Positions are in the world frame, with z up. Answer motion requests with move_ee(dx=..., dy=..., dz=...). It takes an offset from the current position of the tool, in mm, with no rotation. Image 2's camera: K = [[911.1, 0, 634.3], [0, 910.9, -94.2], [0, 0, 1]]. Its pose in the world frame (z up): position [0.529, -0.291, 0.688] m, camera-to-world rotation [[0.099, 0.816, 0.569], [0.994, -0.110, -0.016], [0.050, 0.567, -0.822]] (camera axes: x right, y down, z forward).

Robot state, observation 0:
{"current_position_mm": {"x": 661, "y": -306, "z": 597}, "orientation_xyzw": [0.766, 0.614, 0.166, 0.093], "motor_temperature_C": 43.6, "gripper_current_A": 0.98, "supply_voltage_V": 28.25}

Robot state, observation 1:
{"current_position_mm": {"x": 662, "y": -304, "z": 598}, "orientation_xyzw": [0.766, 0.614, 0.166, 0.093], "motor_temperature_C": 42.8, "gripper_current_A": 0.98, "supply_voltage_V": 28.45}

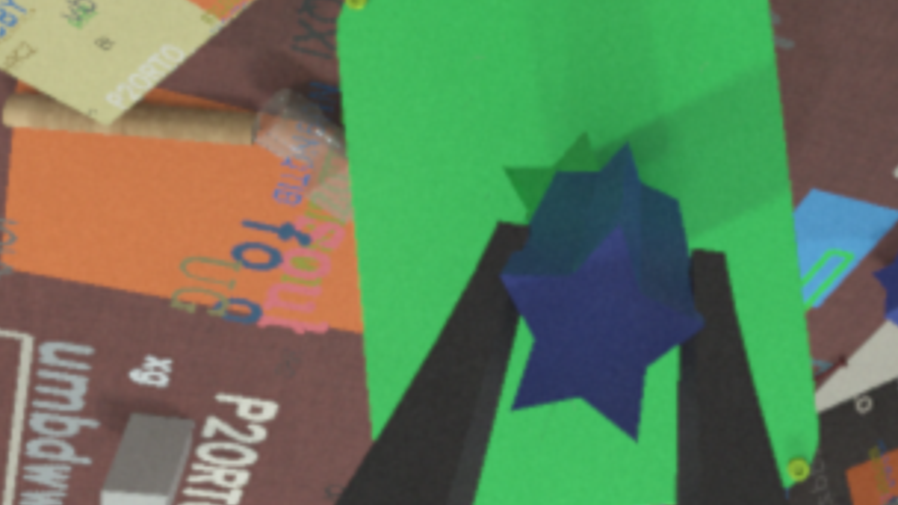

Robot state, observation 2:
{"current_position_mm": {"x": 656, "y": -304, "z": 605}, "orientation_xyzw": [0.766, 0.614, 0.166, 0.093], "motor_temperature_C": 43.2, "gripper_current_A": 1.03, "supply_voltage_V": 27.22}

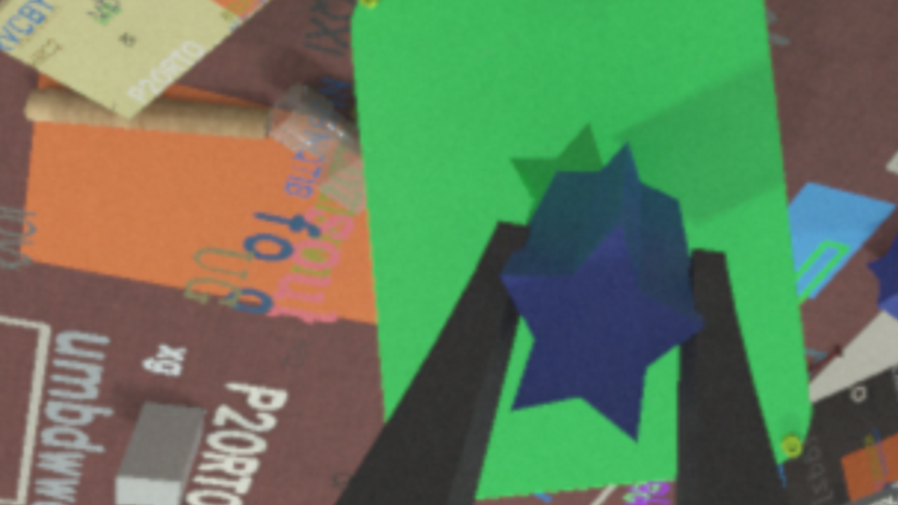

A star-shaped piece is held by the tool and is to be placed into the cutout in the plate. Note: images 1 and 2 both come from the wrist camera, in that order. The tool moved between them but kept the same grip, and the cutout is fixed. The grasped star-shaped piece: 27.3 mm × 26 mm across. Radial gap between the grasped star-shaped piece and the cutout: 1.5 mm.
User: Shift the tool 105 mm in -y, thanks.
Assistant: move_ee(dx=0, dy=-105, dz=0)

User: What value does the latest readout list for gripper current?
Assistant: 1.03 A
